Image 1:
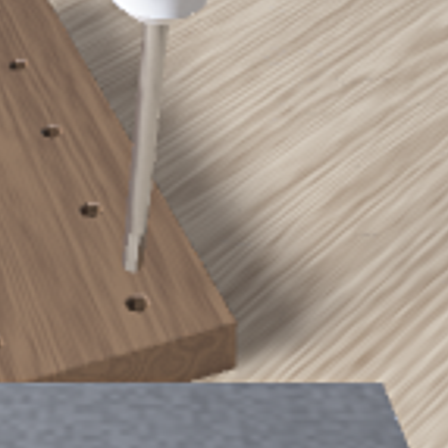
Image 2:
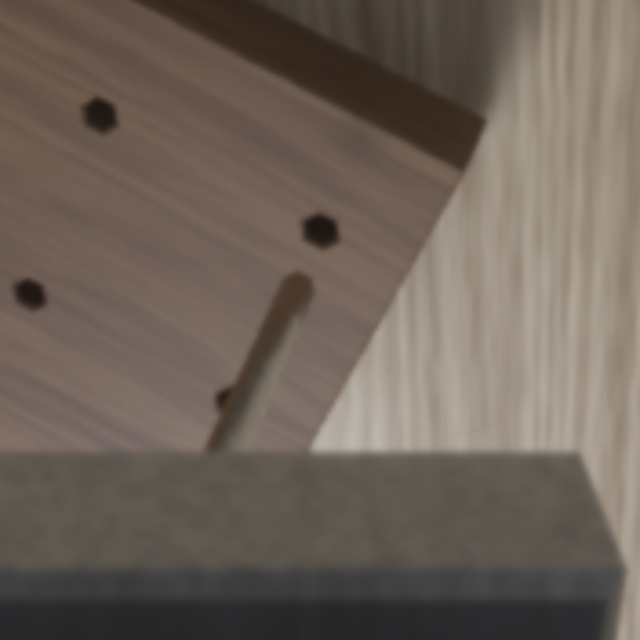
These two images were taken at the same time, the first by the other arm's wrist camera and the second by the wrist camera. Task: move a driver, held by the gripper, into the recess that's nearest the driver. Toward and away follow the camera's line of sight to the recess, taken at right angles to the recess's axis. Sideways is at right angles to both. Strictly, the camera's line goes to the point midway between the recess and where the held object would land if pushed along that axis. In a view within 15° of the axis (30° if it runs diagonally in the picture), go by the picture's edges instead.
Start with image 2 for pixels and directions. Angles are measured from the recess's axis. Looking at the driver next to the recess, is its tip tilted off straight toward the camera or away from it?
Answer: Its tip is tilted off away from the camera.

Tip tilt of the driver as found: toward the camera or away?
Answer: As found, the tip is tilted 6° away from the camera.

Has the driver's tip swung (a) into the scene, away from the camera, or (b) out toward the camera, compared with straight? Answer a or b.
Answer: a

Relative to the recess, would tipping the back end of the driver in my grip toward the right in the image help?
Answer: No

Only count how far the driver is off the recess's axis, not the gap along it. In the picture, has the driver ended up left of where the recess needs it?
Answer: No

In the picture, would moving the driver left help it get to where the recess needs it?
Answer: Yes

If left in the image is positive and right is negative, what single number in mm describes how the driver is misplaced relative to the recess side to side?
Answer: -0.9 mm

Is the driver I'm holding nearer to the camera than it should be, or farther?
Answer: It's farther than it should be.

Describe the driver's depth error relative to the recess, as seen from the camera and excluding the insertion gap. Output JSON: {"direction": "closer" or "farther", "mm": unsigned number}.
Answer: {"direction": "farther", "mm": 0.9}
